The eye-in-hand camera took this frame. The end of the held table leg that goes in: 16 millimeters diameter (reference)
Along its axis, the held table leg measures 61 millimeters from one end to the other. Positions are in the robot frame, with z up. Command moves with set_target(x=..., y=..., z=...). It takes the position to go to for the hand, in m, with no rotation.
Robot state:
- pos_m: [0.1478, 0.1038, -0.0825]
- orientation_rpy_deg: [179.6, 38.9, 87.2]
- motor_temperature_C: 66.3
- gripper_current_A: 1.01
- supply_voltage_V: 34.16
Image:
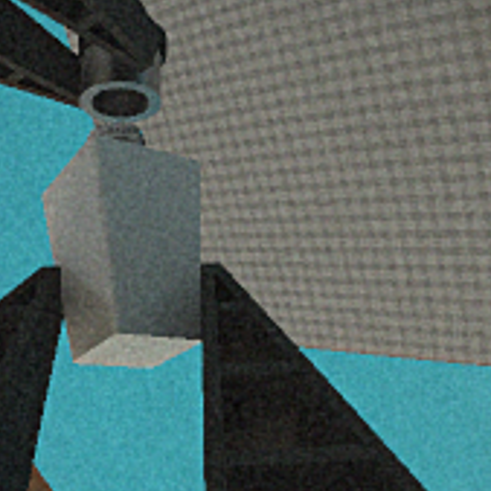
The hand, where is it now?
[0.1478, 0.1038, -0.0825]

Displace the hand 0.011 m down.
set_target(x=0.1478, y=0.1038, z=-0.0935)
